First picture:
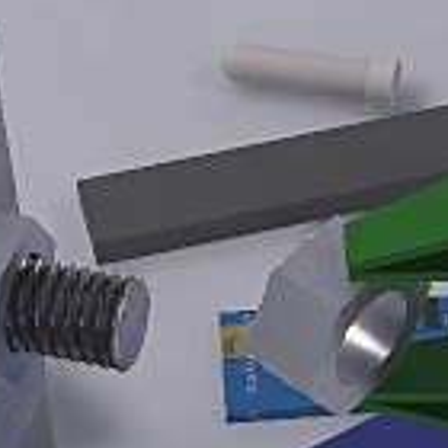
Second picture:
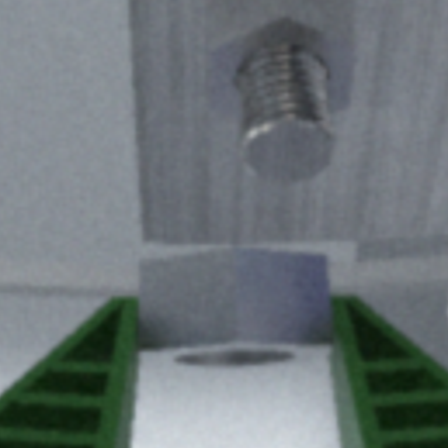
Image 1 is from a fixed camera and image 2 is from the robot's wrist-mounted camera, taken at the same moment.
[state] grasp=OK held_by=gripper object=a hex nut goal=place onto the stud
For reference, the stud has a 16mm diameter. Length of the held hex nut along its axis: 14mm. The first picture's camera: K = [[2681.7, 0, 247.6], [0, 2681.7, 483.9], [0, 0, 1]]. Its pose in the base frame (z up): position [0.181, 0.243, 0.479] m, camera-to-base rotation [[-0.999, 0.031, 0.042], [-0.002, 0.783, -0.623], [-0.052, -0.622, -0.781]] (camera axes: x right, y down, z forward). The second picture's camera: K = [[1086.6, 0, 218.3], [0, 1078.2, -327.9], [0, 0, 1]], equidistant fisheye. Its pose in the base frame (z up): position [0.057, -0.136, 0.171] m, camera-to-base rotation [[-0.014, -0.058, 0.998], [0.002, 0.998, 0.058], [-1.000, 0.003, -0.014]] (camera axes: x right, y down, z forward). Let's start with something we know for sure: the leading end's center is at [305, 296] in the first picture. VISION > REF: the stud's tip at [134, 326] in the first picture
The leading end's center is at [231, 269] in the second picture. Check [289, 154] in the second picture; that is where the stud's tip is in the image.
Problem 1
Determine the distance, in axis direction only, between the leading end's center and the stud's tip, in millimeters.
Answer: 27.8 mm
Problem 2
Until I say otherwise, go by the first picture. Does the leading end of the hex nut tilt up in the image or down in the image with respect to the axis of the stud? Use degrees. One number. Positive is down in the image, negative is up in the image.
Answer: -19
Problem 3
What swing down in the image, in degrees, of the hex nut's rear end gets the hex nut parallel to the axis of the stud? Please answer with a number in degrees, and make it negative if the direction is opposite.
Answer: -19
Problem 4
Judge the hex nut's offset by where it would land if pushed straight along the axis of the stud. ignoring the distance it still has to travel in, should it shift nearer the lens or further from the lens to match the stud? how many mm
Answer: further from the lens, 4.7 mm
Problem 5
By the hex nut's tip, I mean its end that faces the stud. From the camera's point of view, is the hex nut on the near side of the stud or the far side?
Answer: The near side.
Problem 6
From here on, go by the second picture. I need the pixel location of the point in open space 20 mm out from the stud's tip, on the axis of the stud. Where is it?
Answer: [297, 246]
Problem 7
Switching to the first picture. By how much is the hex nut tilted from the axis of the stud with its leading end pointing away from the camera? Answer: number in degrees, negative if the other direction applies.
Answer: 16
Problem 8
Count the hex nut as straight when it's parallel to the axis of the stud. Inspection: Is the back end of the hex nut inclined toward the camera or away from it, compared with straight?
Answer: The back end is inclined 16° toward the camera.
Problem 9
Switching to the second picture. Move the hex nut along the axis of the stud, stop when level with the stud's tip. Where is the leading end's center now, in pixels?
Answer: [227, 136]
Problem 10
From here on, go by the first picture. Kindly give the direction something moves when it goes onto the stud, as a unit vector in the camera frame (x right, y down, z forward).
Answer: [-0.95, -0.21, 0.23]
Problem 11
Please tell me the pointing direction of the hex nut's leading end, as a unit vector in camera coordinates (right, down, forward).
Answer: [-0.74, -0.51, 0.43]
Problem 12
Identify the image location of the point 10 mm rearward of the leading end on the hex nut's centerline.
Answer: [353, 327]
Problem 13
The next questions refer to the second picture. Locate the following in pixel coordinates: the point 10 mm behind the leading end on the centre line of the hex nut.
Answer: [234, 334]
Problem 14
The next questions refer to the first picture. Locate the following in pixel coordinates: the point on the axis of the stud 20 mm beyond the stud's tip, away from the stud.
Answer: [252, 350]
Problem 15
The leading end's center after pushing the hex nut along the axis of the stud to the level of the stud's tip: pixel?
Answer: [138, 263]
